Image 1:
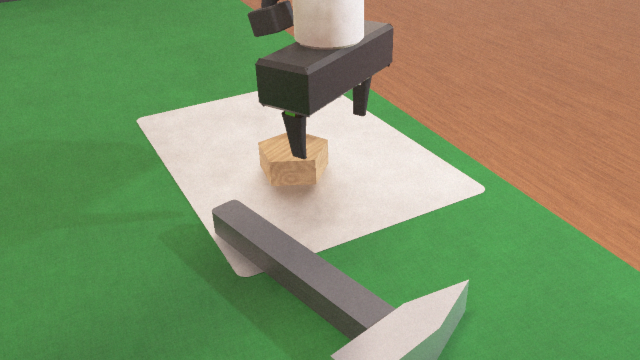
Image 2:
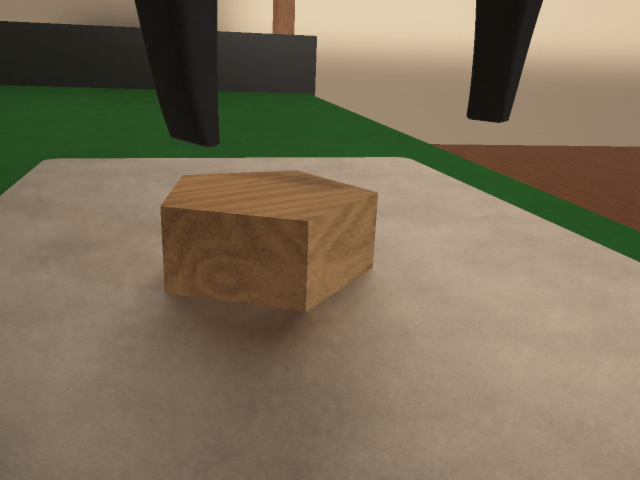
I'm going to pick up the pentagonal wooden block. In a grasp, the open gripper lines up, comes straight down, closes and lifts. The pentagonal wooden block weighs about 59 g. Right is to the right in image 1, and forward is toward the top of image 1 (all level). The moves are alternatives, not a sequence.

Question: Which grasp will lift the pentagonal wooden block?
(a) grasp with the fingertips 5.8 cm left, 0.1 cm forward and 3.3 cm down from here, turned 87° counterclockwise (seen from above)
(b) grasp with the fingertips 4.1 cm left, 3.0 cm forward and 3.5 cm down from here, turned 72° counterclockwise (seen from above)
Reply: (b)
